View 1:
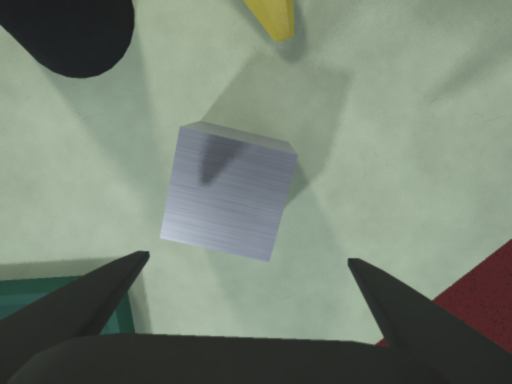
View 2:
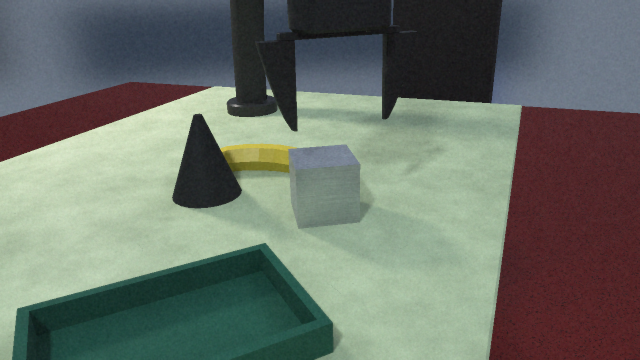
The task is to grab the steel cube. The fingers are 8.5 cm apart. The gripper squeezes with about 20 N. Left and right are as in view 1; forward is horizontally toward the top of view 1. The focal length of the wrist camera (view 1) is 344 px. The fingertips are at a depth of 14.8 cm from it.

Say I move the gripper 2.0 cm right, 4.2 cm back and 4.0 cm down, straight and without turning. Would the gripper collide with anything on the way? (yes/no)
no

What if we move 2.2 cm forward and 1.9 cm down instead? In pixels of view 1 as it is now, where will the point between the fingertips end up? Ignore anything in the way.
(249, 197)

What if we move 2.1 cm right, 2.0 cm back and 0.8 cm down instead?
(294, 288)

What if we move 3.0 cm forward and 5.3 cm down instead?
(251, 166)

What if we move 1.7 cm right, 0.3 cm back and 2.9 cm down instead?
(283, 239)

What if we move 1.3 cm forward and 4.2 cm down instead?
(250, 202)

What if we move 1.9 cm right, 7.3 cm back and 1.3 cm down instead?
(286, 375)

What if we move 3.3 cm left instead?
(171, 257)
